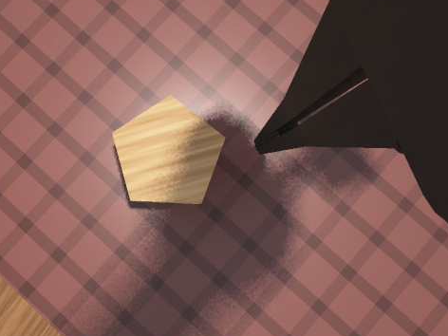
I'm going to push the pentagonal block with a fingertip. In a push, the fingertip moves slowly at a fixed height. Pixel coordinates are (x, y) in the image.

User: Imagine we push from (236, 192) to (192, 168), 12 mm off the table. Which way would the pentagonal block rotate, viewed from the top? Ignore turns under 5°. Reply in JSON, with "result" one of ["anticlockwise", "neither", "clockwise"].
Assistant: {"result": "neither"}
